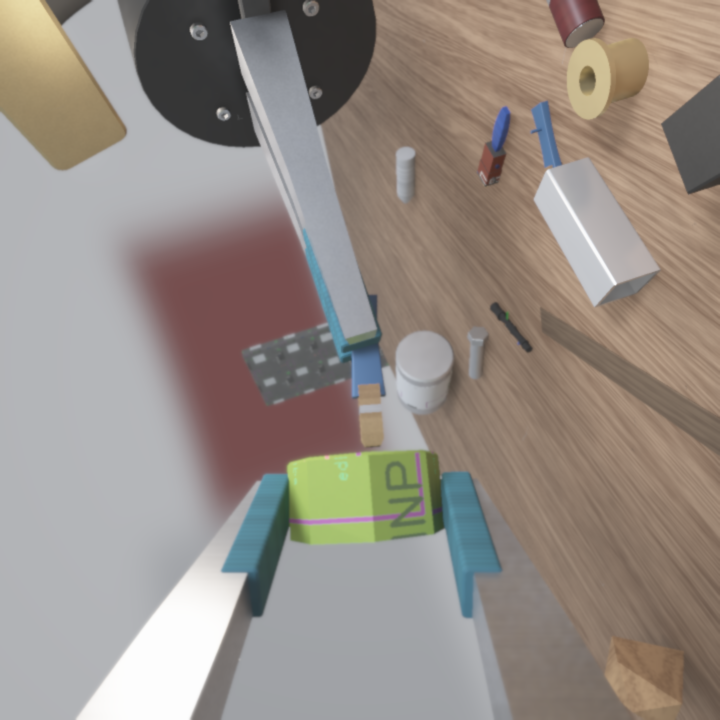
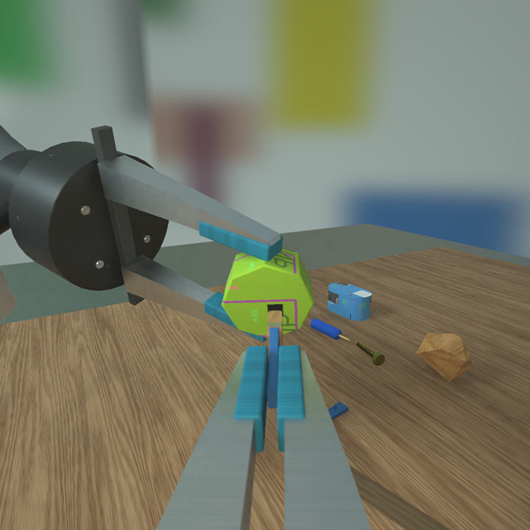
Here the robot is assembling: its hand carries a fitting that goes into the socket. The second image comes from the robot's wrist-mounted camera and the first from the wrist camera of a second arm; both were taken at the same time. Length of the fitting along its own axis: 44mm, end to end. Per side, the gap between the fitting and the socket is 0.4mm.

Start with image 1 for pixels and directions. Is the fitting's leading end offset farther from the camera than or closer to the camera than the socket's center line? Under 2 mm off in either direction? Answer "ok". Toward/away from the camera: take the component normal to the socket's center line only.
ok

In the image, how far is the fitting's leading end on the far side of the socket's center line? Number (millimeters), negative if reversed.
0
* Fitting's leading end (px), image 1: (373, 446)
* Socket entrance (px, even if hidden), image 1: (373, 457)
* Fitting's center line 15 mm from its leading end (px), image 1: (368, 393)
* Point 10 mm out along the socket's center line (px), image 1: (370, 421)
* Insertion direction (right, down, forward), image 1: [0.07, 0.97, -0.25]
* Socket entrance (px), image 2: (275, 310)
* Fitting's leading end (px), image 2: (275, 314)
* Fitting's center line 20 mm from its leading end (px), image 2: (274, 347)
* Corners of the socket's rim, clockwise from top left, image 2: (267, 304), (282, 303), (283, 316), (268, 316)
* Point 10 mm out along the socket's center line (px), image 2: (275, 325)
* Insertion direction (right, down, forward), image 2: [0.04, -0.51, 0.86]
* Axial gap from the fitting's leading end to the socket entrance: 3 mm
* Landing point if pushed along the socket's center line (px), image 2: (275, 310)
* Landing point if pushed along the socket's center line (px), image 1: (373, 457)
